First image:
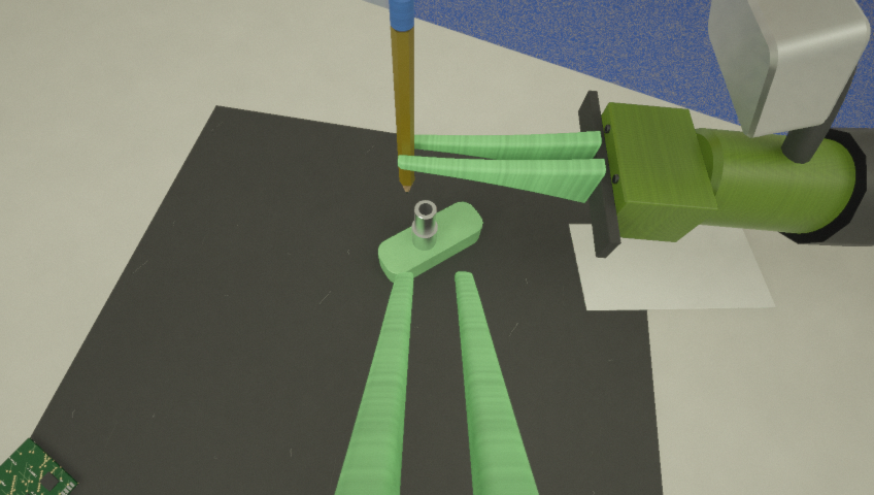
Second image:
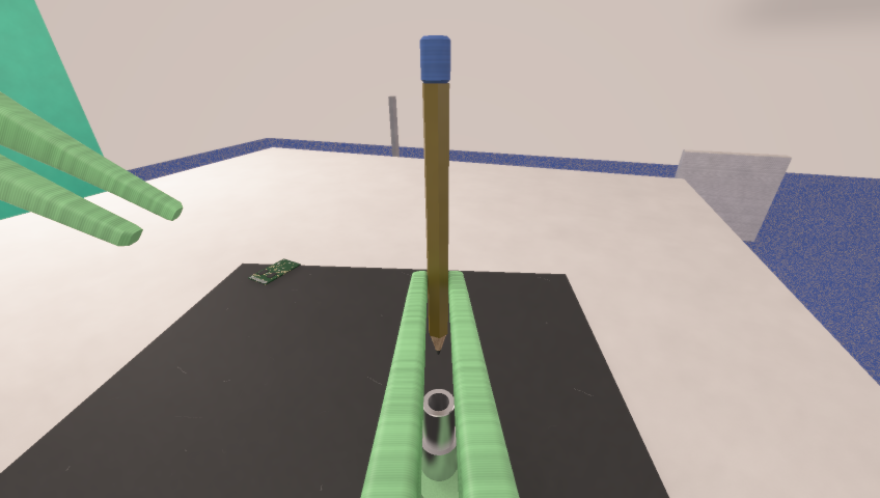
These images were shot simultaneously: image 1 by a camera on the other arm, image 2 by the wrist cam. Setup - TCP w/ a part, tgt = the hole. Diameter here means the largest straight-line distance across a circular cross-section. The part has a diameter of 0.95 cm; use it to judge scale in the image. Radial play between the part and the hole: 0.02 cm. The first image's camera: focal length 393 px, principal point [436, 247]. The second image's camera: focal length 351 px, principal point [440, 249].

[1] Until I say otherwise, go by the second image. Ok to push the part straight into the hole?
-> No. Move the part 12.5 mm closer to the camera. Then guide it straight in.
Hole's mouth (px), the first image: [425, 209]
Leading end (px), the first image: [407, 193]
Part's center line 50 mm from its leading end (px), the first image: [405, 140]
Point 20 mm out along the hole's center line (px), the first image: [426, 192]
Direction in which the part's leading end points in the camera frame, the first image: [-0.05, 0.44, 0.90]
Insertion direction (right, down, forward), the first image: [-0.05, 0.44, 0.90]
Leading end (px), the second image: [438, 353]
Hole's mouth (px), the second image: [438, 401]
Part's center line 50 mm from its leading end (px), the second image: [437, 262]
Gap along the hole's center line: 17.5 mm
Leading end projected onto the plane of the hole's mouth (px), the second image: [438, 380]
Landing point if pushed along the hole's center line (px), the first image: [407, 207]
